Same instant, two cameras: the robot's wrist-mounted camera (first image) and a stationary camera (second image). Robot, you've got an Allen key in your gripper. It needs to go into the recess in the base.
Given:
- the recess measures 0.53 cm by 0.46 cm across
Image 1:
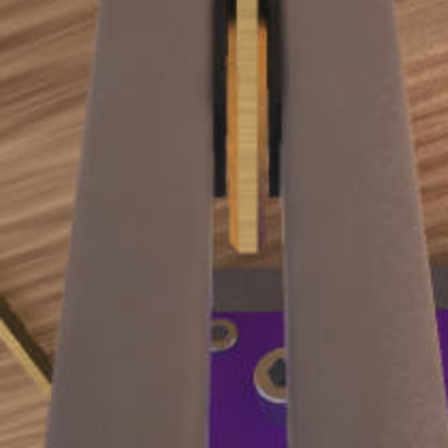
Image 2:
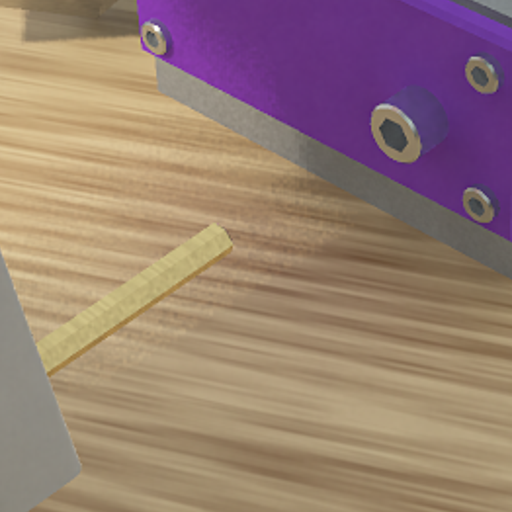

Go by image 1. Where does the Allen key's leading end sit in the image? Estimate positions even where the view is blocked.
(247, 242)

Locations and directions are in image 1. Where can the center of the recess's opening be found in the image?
(285, 372)

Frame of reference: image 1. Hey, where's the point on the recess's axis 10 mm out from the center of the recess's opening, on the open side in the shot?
(276, 330)

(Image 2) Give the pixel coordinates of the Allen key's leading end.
(224, 236)

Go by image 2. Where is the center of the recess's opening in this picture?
(393, 135)

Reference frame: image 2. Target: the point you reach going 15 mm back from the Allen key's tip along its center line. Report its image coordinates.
(130, 300)

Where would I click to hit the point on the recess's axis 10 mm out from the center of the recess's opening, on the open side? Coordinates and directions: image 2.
(344, 169)

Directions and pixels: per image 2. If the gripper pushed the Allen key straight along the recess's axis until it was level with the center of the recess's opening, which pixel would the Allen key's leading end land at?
(396, 117)

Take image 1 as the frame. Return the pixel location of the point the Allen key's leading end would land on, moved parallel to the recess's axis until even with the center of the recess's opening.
(280, 393)

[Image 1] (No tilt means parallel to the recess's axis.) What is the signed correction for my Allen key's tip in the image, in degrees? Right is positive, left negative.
8.6°

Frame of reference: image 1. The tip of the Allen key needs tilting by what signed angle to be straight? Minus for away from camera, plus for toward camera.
-5.4°

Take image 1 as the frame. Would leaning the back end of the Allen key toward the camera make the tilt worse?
No

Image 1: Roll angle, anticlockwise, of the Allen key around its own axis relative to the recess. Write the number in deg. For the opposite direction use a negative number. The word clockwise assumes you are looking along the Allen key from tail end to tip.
5.4

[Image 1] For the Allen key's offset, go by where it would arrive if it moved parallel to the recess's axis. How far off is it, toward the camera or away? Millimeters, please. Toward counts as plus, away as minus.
+3.0 mm

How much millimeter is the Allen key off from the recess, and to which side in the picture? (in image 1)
1.3 mm to the left
